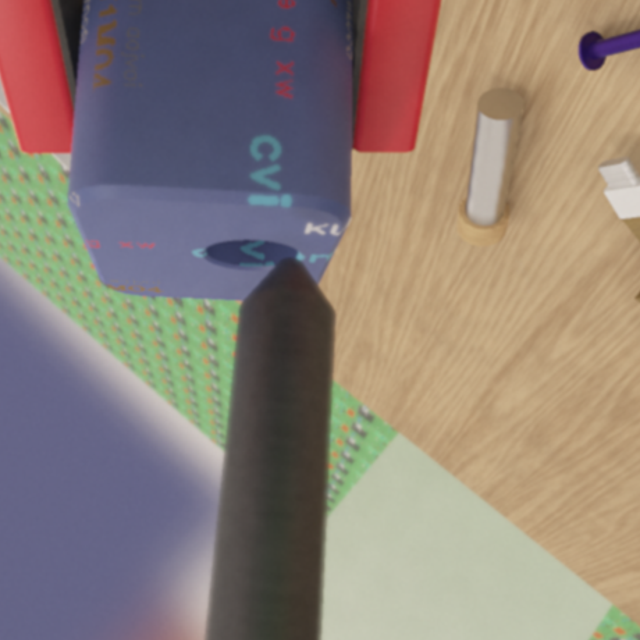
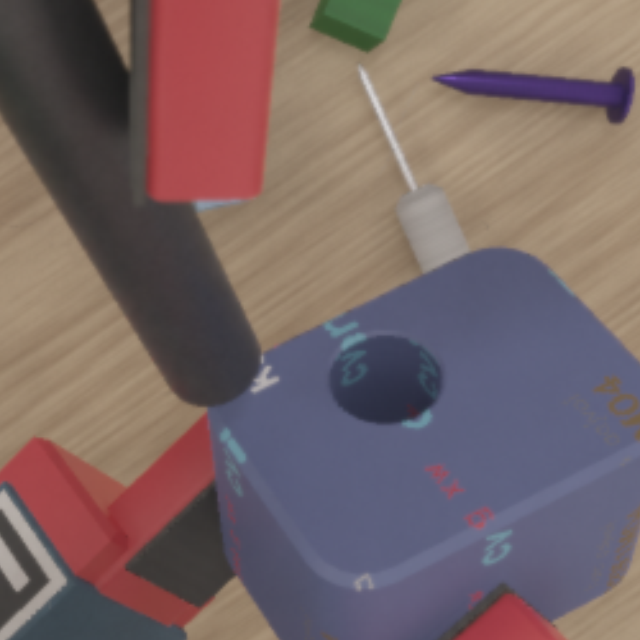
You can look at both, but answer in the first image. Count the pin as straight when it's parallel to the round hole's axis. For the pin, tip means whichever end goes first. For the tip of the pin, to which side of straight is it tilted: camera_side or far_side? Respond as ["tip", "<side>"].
["tip", "far_side"]
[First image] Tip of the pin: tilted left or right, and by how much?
Right by 3°
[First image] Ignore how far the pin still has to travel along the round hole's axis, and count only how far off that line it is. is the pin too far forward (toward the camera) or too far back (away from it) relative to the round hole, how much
too far forward, 15 mm
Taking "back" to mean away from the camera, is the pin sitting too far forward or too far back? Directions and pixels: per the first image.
too far forward
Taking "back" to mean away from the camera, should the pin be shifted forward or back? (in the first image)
back
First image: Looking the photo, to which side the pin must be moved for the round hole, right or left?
Left
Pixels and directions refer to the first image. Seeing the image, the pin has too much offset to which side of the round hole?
The right
